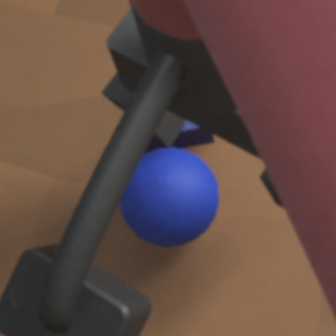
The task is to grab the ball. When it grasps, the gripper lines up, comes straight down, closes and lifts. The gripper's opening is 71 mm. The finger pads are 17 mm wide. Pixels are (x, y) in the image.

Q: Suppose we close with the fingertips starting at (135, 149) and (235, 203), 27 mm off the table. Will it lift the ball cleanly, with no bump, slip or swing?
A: Yes.
